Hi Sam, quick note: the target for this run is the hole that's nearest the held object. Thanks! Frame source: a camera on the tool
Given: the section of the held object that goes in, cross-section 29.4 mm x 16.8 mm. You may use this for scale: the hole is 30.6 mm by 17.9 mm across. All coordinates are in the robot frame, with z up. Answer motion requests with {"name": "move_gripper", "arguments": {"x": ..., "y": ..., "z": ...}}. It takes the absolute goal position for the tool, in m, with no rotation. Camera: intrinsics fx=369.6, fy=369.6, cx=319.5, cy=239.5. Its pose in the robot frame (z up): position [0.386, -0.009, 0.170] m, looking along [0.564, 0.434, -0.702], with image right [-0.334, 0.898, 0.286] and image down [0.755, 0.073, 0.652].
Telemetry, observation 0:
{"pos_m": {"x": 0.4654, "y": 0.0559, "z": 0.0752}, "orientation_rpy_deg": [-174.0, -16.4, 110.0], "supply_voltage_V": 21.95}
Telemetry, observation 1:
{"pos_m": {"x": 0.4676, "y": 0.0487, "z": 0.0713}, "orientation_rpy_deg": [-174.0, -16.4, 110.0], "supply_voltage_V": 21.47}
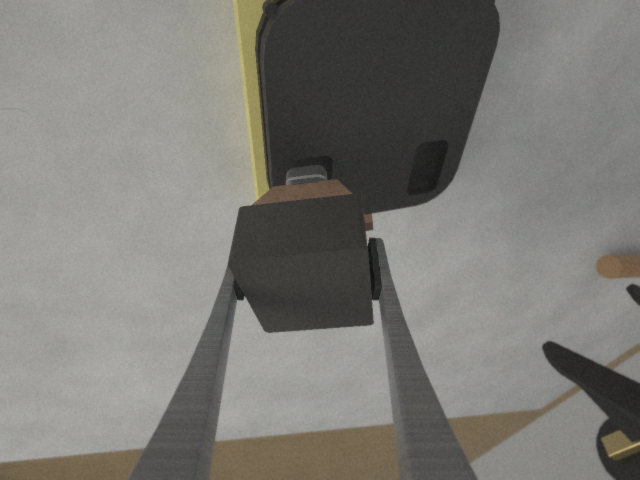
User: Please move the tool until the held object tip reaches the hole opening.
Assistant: {"name": "move_gripper", "arguments": {"x": 0.4700, "y": 0.0537, "z": 0.0618}}
